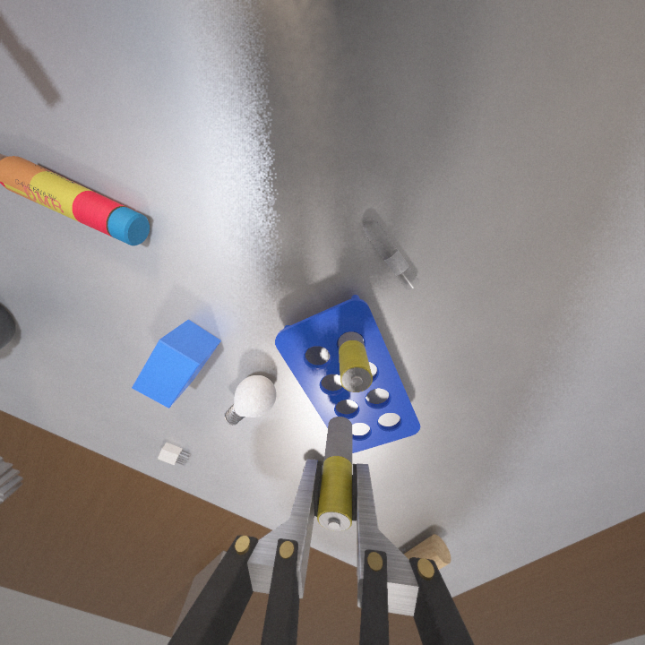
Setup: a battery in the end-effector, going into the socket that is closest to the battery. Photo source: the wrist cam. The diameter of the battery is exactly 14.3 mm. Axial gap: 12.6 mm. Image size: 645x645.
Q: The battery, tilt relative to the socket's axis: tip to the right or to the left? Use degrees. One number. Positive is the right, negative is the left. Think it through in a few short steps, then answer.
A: Tip at (340, 425)
50 mm back along its center line: (334, 521)
If it were straight, that would be at (344, 522)
The difference has a component of 9.9 px to the left
At about 2.47 px/mm, that's 9.9 / 2.47 = 4.0 mm
Its tail end leans asin(4.0 / 50) = 5° that way, so its tip points to the right
Final answer: 5
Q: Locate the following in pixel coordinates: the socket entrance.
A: (346, 409)
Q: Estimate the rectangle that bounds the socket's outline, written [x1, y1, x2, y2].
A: [335, 400, 358, 418]
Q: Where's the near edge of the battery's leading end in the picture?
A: (339, 415)
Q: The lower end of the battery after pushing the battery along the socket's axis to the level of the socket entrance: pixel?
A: (339, 409)
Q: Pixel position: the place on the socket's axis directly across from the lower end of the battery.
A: (348, 425)
